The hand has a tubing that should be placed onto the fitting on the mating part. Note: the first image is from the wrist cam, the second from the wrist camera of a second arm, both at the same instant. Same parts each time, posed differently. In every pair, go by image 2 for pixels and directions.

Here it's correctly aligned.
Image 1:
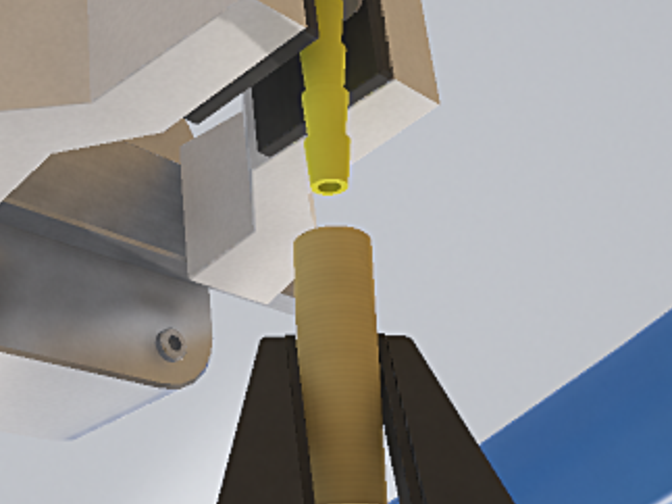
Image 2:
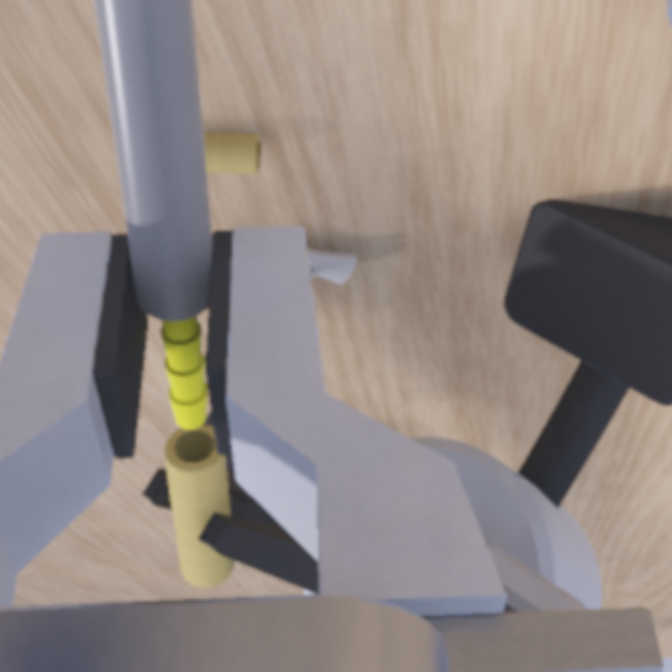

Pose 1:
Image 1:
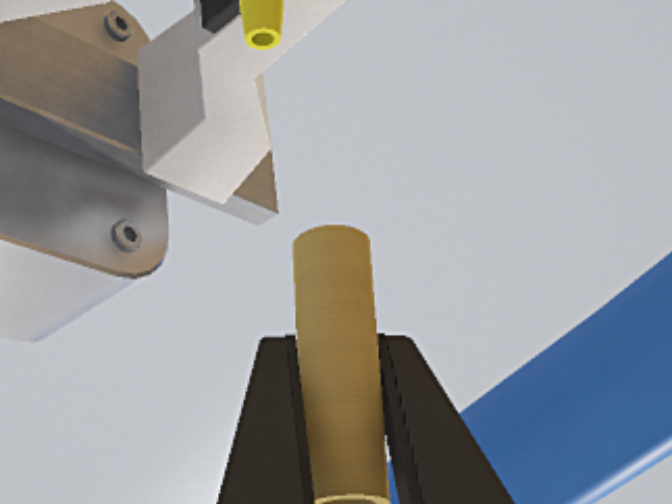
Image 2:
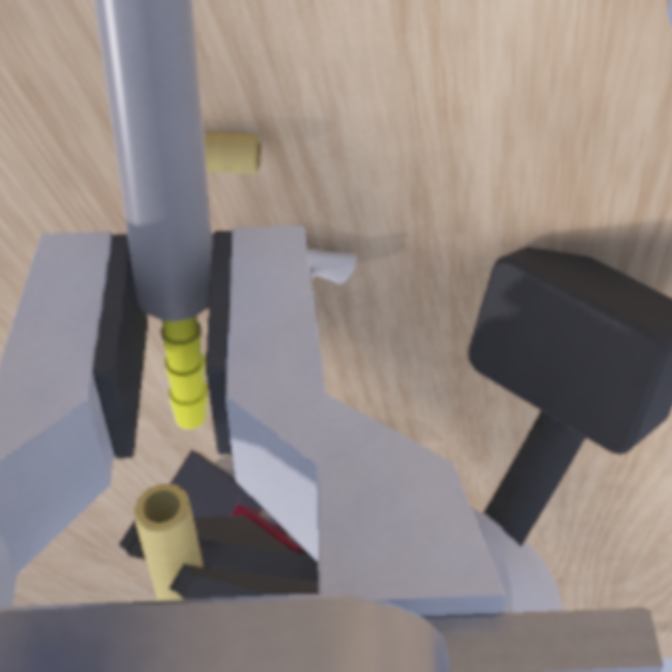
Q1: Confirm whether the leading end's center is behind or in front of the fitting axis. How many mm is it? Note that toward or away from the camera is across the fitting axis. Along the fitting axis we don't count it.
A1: Behind, 4 mm

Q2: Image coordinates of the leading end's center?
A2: (161, 506)

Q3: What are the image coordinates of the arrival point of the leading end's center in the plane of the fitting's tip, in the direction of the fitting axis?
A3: (145, 401)

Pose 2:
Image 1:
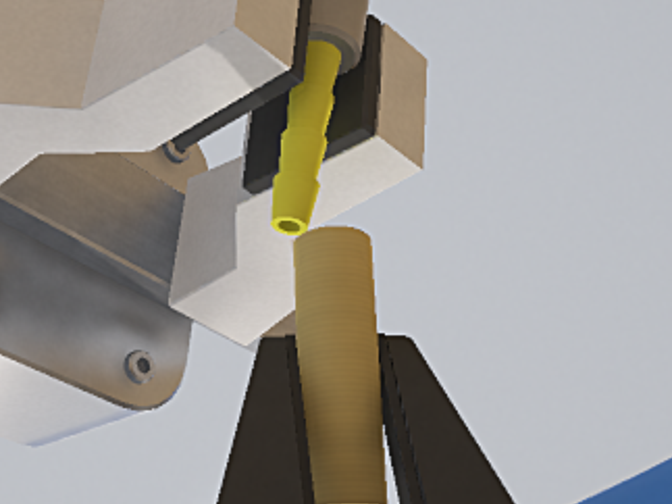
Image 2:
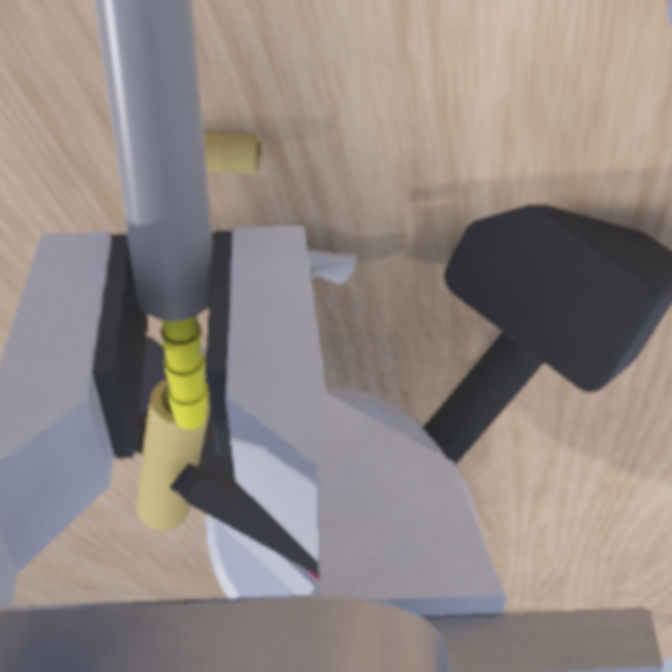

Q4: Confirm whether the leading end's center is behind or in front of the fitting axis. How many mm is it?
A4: Behind, 5 mm

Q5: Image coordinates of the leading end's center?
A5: (180, 399)

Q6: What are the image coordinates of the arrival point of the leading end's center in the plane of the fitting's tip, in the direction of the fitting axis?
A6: (179, 389)

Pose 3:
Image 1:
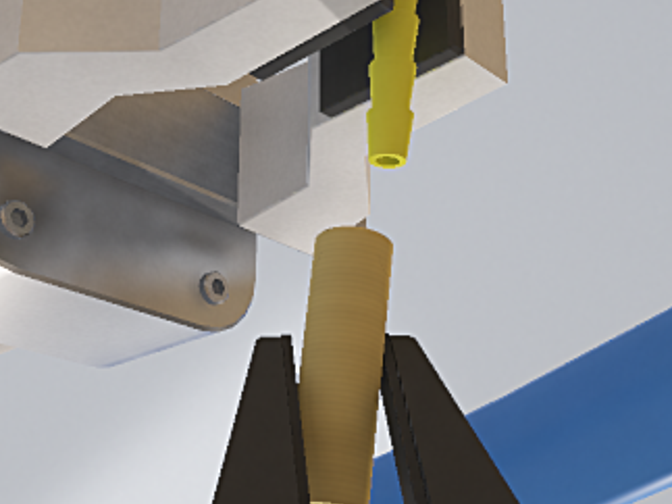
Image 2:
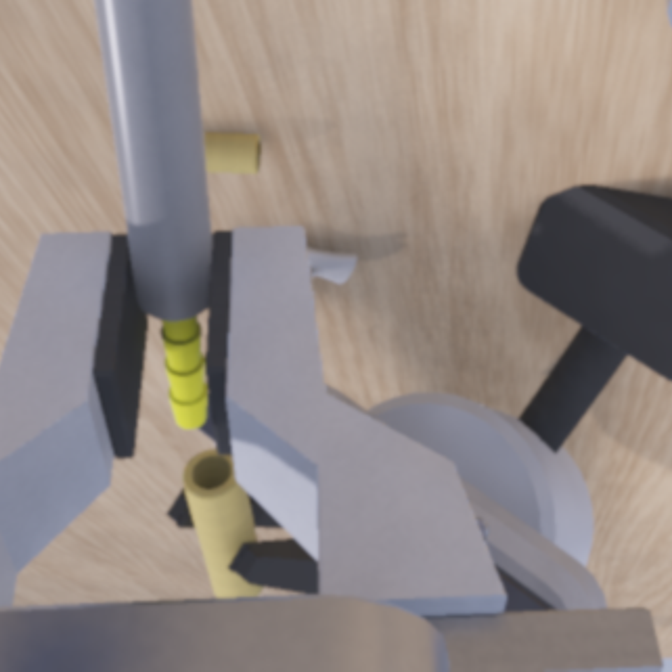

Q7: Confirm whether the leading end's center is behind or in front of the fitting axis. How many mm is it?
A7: In front, 2 mm

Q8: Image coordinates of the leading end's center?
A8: (211, 472)

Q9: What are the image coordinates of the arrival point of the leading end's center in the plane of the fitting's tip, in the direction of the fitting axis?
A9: (207, 428)

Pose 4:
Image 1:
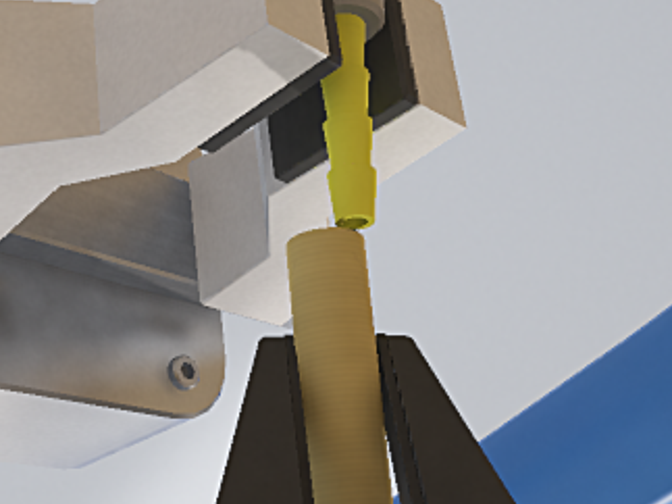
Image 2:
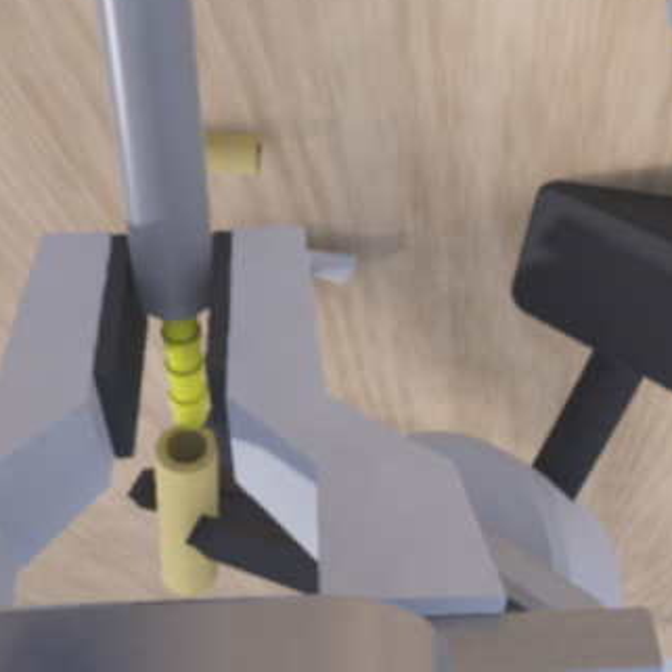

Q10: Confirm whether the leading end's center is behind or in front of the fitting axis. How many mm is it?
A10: In front, 4 mm

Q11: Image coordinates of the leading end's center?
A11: (186, 446)

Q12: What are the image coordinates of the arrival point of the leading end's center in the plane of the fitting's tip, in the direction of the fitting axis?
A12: (186, 444)

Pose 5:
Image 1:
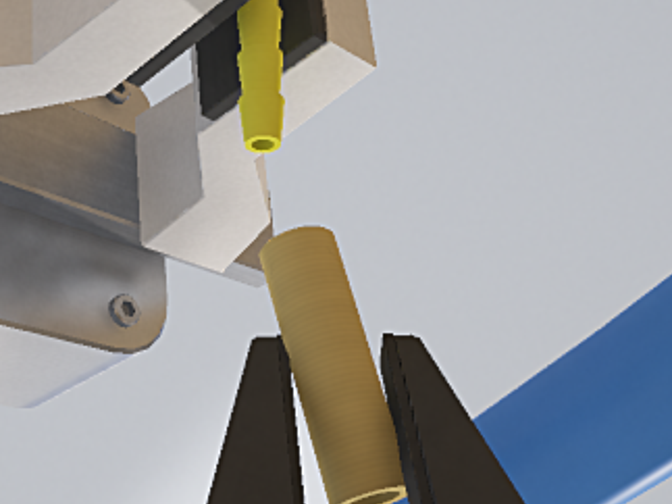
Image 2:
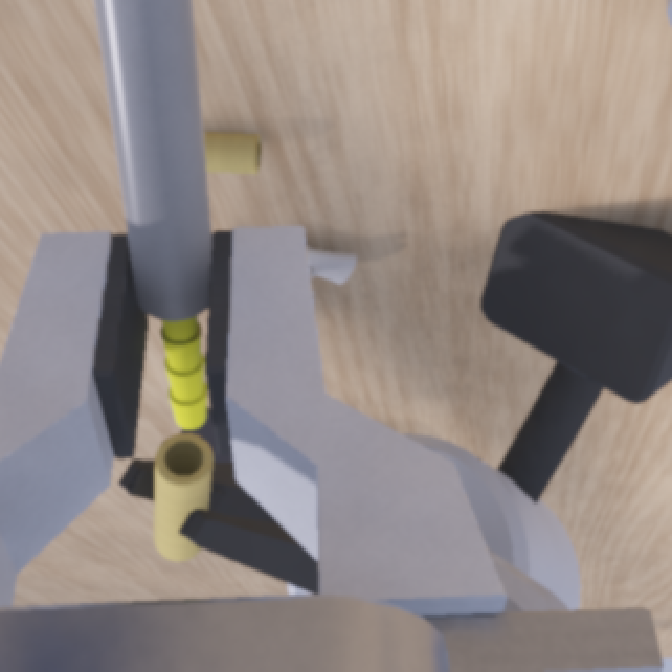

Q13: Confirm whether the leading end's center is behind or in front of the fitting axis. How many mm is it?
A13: Behind, 3 mm

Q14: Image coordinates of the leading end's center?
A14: (184, 458)

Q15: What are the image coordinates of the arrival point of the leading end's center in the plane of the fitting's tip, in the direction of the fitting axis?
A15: (177, 402)
